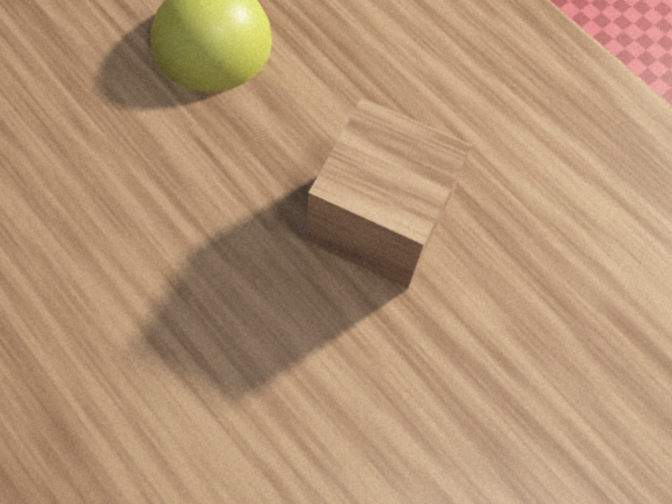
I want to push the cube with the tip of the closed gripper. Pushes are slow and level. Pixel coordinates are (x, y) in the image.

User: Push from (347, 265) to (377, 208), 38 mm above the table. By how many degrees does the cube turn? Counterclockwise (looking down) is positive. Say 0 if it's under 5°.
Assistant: 0
